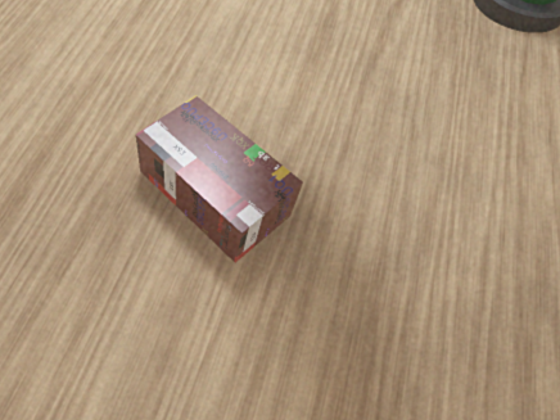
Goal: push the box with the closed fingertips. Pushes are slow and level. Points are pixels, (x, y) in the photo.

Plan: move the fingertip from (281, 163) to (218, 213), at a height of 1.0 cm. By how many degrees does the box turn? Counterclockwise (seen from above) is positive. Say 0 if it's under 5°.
-29
